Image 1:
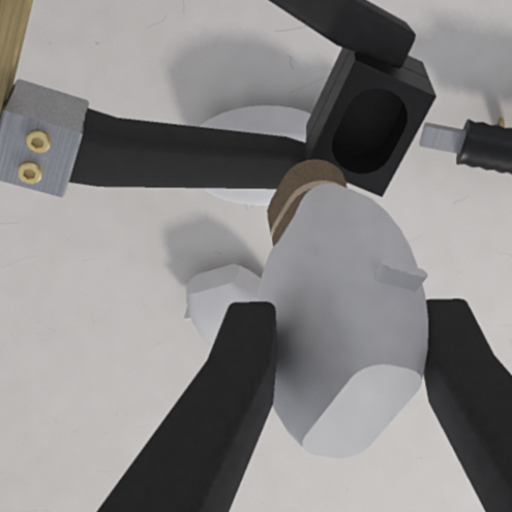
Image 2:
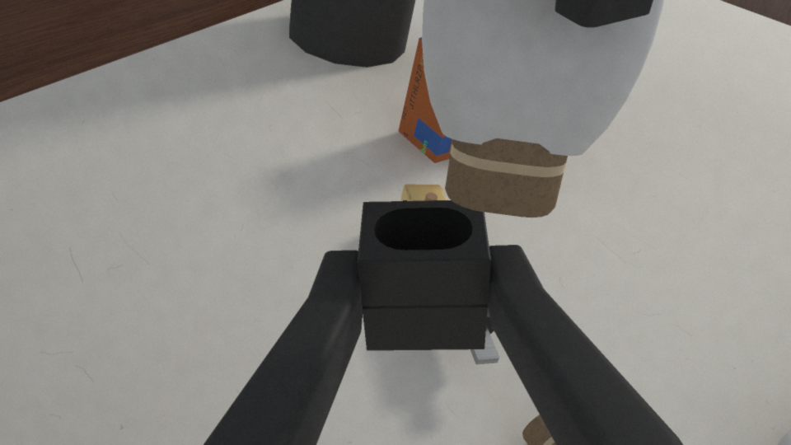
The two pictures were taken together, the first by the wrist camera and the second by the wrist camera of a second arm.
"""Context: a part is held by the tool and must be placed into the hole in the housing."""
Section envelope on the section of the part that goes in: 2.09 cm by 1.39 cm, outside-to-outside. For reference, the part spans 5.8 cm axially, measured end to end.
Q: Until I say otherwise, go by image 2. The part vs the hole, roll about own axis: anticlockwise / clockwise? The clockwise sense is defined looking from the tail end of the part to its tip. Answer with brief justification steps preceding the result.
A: Across its tip, its midline runs from [447, 193] to [550, 207]
Matched to the hole, that would run from [447, 194] to [549, 206]
So it's rolled about 2° clockwise
Answer: Clockwise

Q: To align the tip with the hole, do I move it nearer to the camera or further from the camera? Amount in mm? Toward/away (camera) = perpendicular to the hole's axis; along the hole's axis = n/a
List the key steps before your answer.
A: Image 2: tip at [499, 200], hole at [423, 228]
Image 1: tip at [304, 195], hole at [369, 132]
Let g be the gap along the axis, d the offset away from image 2's camera, and s the offset to the right in image 2
s ≈ 15.0 mm
In image 2 it looks 4.9 mm out along the axis: 0.77 g + 0.64 d - 0.05 s = 4.9
In image 1 it looks -15.9 mm across the axis (right is positive): 0.79 d - 0.62 s = -15.9
Solving: g = 14.3 mm, d = -8.4 mm
Answer: 8.4 mm further

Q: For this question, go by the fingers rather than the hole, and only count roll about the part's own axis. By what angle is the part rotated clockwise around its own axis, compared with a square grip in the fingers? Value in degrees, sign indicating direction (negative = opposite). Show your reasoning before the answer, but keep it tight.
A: Across its tip, its midline runs from [447, 193] to [550, 207]
Square in the fingers, that would run from [454, 204] to [540, 197]
So it's rolled about 29° clockwise
Answer: 29

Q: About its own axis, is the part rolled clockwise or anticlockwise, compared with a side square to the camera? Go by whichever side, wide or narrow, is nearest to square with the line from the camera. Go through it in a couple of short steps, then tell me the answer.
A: Across its tip, its midline runs from [447, 193] to [550, 207]
Square to the camera, that would run from [448, 190] to [551, 210]
So it's rolled about 10° anticlockwise
Answer: Anticlockwise

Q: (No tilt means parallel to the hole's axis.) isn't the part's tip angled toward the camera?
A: yes

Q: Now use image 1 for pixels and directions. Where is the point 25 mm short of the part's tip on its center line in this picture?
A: [325, 275]

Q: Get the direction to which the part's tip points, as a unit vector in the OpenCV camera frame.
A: [-0.17, -0.68, 0.71]

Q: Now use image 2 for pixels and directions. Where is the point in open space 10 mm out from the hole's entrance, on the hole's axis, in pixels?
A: [422, 190]

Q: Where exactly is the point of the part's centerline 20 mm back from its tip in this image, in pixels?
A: [520, 96]

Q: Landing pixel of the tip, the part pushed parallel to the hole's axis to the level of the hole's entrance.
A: [494, 256]

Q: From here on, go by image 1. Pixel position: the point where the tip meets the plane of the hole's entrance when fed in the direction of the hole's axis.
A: [305, 169]
